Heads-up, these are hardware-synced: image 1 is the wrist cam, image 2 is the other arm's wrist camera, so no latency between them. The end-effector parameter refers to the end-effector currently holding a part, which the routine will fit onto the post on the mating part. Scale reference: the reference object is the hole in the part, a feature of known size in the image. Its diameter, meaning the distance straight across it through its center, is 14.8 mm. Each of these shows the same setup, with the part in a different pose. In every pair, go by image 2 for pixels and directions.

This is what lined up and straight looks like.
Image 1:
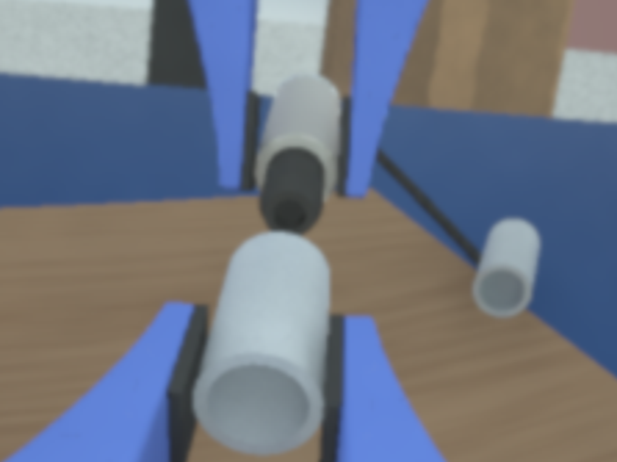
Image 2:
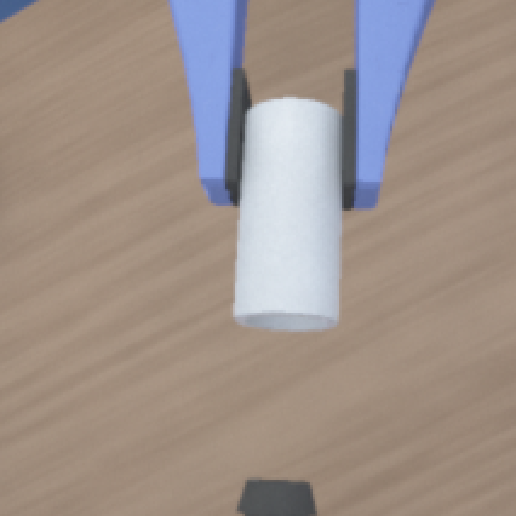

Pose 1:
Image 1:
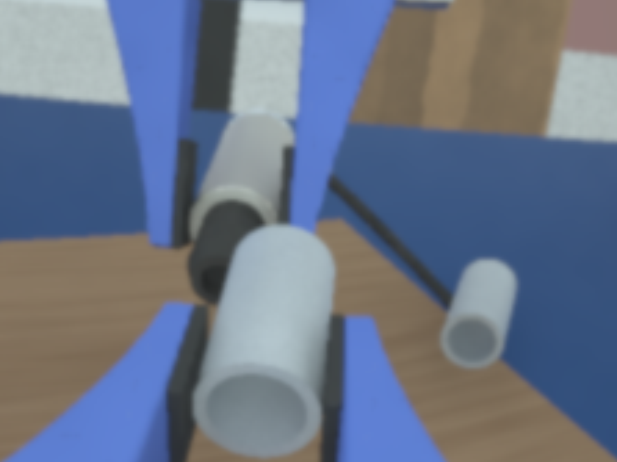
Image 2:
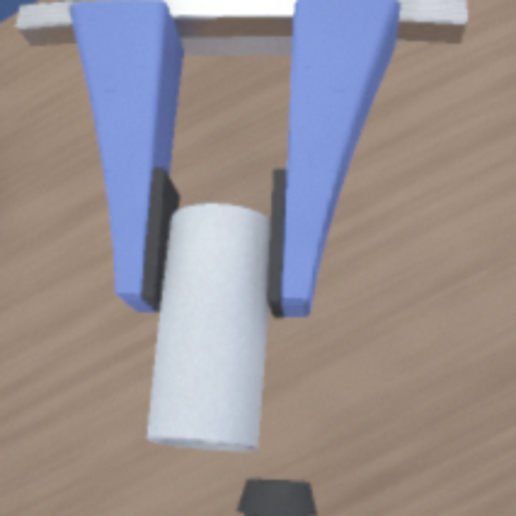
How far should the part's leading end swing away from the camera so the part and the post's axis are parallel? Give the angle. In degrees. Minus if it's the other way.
+4

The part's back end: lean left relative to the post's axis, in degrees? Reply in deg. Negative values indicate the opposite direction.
-2

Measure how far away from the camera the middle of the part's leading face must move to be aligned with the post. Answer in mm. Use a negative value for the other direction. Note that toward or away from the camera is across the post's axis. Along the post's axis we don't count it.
+5.4

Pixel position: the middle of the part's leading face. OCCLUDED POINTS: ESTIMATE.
(202, 445)

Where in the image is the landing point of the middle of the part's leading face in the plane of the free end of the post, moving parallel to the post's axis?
(200, 478)
